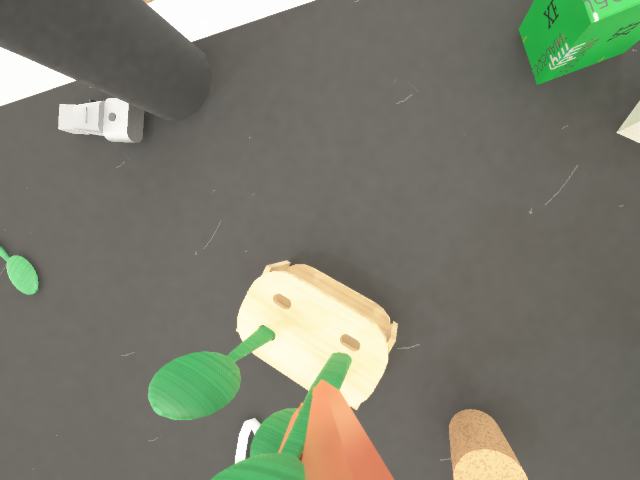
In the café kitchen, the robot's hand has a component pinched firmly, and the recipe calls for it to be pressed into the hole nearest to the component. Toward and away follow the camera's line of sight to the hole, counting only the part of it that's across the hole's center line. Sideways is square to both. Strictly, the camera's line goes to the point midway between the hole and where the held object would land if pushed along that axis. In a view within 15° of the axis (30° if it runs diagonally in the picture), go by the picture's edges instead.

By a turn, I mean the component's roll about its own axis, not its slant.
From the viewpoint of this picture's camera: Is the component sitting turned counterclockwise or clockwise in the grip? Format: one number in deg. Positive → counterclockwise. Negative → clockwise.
32

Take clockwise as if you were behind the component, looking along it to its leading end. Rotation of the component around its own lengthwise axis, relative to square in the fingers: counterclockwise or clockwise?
counterclockwise

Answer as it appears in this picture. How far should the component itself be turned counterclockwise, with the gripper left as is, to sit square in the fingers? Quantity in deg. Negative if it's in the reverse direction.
-32

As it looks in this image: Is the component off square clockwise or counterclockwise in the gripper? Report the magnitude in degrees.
counterclockwise, 32 degrees
